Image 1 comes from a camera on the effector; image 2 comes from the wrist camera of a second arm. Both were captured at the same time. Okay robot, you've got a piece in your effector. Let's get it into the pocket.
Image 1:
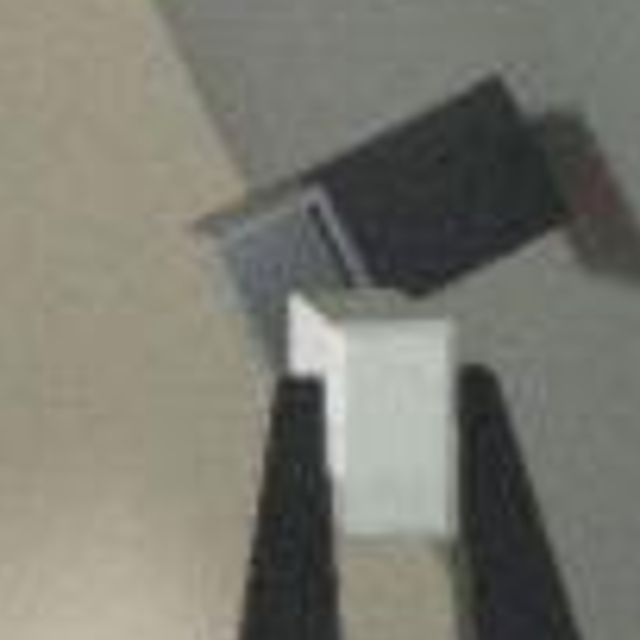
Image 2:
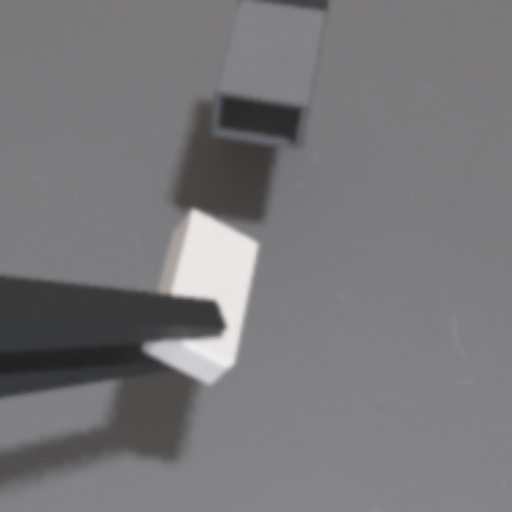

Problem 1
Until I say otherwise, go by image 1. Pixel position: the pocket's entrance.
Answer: (305, 297)
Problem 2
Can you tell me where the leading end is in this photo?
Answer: (340, 377)
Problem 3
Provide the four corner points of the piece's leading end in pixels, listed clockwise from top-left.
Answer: (300, 301), (378, 298), (380, 452), (301, 455)
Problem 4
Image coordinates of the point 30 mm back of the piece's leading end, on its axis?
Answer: (391, 430)
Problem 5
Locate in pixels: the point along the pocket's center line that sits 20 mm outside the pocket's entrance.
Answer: (325, 313)
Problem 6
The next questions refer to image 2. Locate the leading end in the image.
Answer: (216, 234)
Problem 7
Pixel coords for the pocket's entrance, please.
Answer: (258, 120)
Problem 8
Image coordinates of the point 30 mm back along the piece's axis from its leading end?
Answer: (188, 351)
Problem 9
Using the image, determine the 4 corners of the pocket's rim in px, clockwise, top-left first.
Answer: (221, 95), (301, 108), (295, 145), (217, 132)
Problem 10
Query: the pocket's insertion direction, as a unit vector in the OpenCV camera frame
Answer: [0.23, -0.71, 0.67]
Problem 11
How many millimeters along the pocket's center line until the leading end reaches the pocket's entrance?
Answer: 38.2 mm
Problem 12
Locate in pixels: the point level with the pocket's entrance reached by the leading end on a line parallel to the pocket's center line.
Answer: (245, 110)
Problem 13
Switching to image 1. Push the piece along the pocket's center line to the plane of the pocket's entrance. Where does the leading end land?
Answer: (299, 334)
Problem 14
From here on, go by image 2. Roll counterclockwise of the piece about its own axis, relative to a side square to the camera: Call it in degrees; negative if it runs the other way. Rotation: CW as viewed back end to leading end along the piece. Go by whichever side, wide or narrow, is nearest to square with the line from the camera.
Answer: -21
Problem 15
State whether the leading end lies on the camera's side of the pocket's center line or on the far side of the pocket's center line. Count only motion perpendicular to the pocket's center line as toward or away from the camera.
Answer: Camera's side
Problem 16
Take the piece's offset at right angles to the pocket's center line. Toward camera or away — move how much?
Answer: 2.0 mm away from the camera.
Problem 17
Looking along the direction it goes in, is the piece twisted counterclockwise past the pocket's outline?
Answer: No.
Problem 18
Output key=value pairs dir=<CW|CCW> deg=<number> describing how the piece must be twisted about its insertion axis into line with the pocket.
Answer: dir=CCW deg=25
